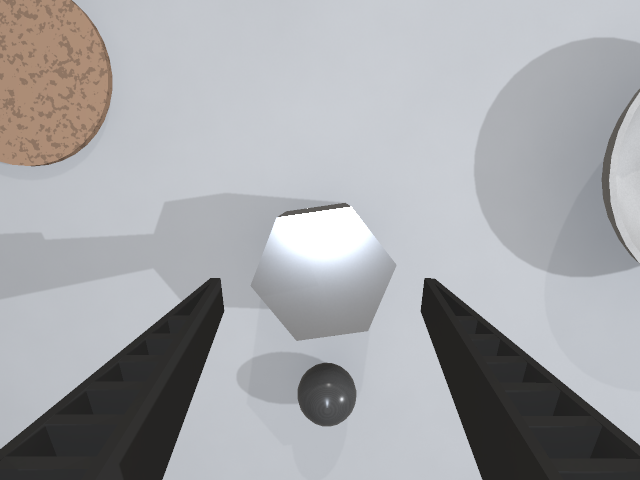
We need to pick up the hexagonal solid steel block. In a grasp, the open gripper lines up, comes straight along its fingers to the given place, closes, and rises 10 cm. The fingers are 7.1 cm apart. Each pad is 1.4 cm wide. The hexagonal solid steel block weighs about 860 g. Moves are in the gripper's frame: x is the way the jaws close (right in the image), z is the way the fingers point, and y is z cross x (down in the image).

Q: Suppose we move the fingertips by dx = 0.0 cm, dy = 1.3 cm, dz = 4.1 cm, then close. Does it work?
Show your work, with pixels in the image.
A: Open fingertips: [246, 273] and [398, 273]
Their height above the table: 2.7 cm
Way in: clear.
The fingers overlap it by 1.7 cm from their tips.
Width at the pads: 6.2 cm
Once gripped, the pads press on it about 10° from head-on.
Weight: about 860 g
Center of mass: [323, 265]
The pads can hold that.
Answer: Yes

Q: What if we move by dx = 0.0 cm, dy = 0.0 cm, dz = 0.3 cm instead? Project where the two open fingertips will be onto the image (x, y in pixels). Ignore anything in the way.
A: [224, 289] and [420, 290]

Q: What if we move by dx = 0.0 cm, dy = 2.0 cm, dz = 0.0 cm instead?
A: [227, 340] and [416, 341]

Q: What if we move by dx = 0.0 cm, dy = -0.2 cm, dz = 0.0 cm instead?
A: [221, 289] and [423, 290]

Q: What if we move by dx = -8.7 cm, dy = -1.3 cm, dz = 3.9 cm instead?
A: [43, 222] and [205, 222]
